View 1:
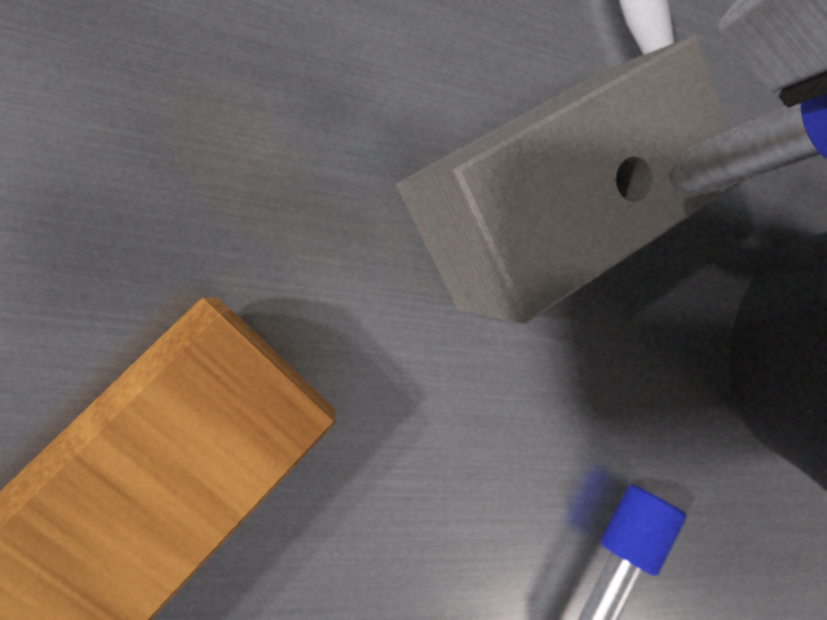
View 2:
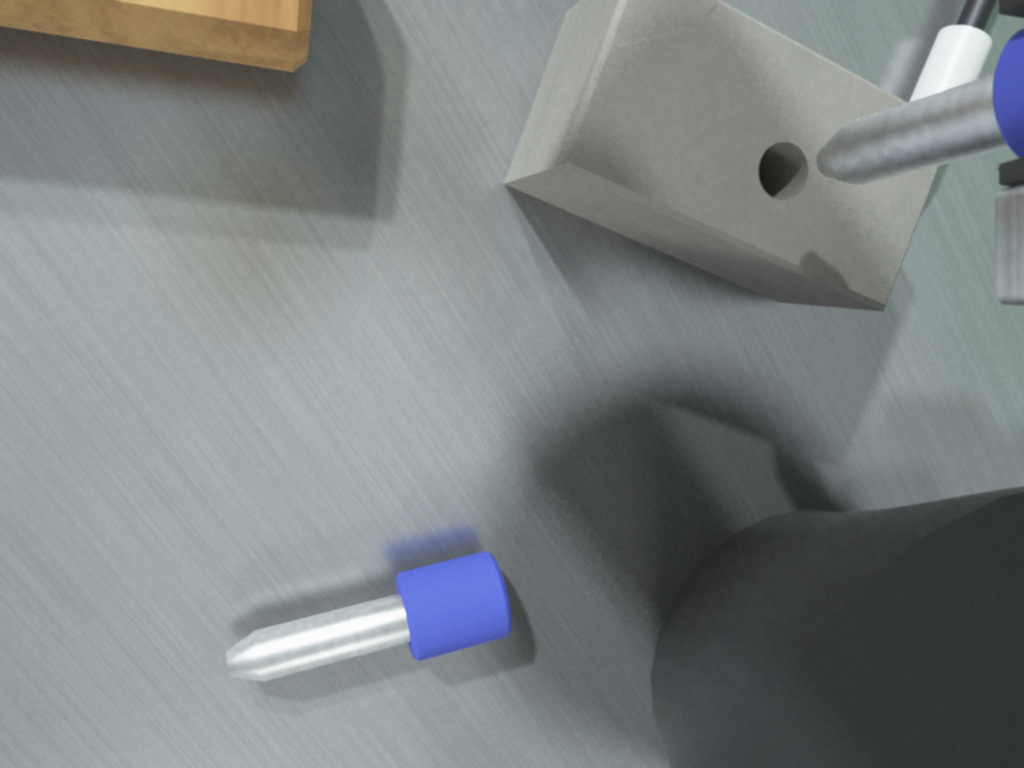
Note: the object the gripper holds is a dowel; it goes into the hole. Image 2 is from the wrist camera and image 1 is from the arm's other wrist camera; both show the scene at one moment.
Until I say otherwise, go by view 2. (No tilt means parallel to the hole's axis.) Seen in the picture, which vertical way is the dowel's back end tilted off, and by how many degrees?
Up, 5.0°
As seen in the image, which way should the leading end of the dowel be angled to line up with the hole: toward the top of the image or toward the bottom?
top
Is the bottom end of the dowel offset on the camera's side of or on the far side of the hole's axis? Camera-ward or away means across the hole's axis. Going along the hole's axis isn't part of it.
camera's side
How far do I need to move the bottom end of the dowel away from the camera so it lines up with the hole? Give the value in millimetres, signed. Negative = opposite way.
0.9
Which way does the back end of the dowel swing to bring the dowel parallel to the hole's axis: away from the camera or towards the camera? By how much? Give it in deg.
towards, 9.9°
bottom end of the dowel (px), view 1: (677, 178)
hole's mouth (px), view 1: (634, 179)
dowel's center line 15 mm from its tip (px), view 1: (789, 134)
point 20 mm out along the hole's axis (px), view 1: (763, 161)
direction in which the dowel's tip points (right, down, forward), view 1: [-0.37, 0.10, 0.92]
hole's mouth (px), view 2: (783, 171)
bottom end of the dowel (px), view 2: (827, 161)
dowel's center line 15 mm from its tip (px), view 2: (973, 119)
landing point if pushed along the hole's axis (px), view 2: (776, 170)
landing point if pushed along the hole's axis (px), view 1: (630, 184)
